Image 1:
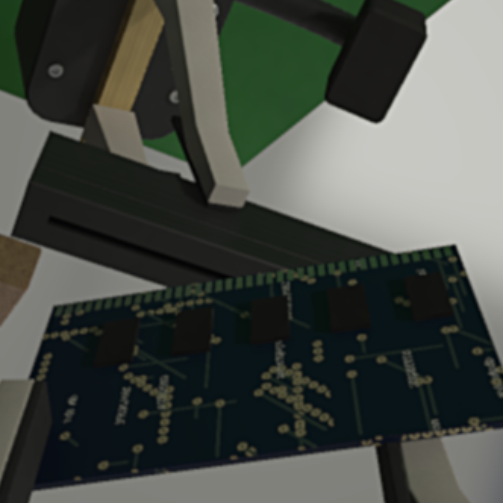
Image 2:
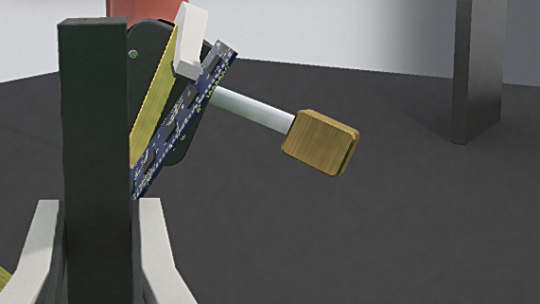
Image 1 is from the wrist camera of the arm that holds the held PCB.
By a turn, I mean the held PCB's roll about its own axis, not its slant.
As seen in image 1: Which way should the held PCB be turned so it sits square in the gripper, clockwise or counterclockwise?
clockwise
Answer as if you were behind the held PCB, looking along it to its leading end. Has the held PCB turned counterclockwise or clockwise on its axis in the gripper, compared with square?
counterclockwise
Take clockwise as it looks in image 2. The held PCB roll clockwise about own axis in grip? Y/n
yes
